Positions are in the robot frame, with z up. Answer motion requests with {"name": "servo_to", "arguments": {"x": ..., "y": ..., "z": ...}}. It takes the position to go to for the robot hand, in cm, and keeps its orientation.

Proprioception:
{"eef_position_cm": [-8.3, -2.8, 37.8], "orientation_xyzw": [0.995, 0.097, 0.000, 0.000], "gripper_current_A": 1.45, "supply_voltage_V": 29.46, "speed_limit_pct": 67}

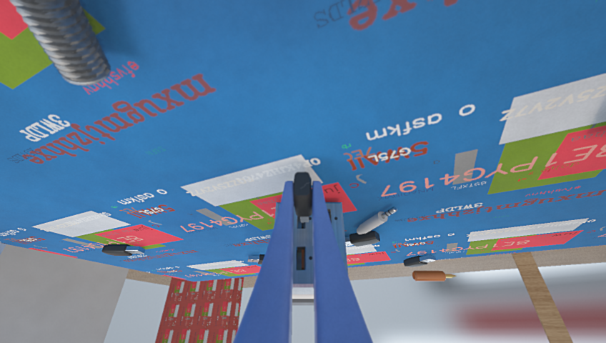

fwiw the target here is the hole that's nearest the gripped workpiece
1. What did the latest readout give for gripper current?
1.45 A
